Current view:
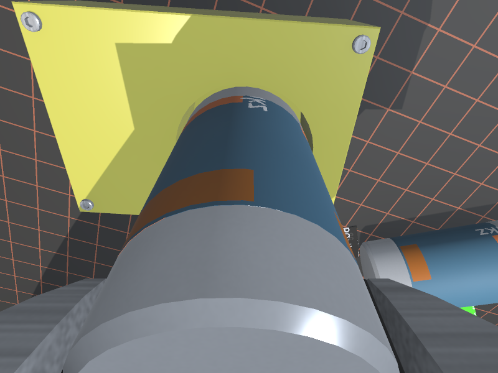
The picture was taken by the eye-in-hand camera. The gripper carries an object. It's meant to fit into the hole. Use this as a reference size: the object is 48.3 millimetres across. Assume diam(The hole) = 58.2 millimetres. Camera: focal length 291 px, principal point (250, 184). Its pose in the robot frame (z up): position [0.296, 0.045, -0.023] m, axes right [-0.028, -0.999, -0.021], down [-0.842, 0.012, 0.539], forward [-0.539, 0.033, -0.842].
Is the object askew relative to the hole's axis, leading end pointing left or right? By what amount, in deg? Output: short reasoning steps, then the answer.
Leading end at (244, 145)
50 mm back along its center line: (240, 225)
If it were straight, that would be at (236, 225)
The difference has a component of 3.9 px right
At about 3.78 px/mm, that's 3.9 / 3.78 = 1.0 mm
Its tail end leans asin(1.0 / 50) = 1° that way, so its leading end points left
Answer: Left, 1°
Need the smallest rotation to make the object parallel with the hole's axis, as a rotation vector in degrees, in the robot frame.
[-1, 0, 0]
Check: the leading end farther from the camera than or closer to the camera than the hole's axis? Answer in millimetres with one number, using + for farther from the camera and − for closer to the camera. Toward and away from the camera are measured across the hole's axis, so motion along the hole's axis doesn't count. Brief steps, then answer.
Leading end at (244, 145), hole at (244, 153)
Gap along the axis ≈ 2.6 mm
Pushed straight in, it lands at (244, 142)
Its miss has a component of 10.6 px closer to the camera
Scale that way ≈ 2.15 px/mm
Offset = 10.6 / 2.15 = 4.9 mm
Answer: -4.9
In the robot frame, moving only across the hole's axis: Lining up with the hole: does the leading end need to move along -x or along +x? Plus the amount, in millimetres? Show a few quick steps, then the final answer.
Move right ≈ 0.4 mm, along [-0.12, -0.99, 0.00]
Move farther from the camera ≈ 4.9 mm, along [-0.99, 0.12, 0.00]
x: 0.4 × -0.12 + 4.9 × -0.99 = -4.9 mm
Answer: -x, 4.9 mm
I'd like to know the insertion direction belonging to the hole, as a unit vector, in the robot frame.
[0.00, 0.00, -1.00]
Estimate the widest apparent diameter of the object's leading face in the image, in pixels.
108 px
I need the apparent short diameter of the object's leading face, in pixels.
99 px
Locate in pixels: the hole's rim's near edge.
(250, 83)
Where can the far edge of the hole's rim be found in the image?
(239, 207)
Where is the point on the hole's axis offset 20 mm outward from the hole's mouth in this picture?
(242, 178)
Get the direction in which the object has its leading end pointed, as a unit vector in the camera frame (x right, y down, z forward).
[0.00, -0.54, 0.84]
